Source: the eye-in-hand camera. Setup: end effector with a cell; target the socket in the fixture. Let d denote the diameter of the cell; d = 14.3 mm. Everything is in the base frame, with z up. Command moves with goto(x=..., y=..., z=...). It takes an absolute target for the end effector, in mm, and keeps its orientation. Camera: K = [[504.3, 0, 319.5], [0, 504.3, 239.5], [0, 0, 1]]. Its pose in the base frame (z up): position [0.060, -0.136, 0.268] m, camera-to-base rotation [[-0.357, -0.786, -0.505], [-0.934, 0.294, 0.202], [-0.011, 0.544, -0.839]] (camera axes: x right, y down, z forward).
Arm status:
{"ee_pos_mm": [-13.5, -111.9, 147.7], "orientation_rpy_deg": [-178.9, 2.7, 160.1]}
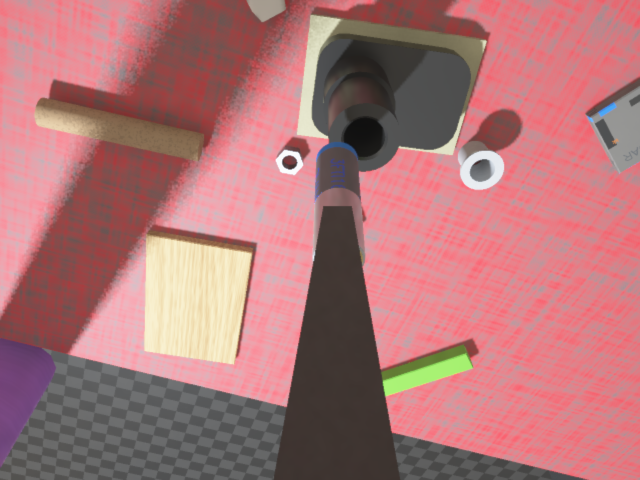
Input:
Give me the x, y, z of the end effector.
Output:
[-13.5, -111.9, 147.7]

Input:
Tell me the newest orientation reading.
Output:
[-178.9, 2.7, 160.1]

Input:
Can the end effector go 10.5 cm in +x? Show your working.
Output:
Now at [-13.5, -111.9, 147.7]
Move by [105.0, 0.0, 0.0]
x: -13.5 + 105.0 = 91.5
y: -111.9 + 0.0 = -111.9
z: 147.7 + 0.0 = 147.7
Answer: goto(x=91.5, y=-111.9, z=147.7)
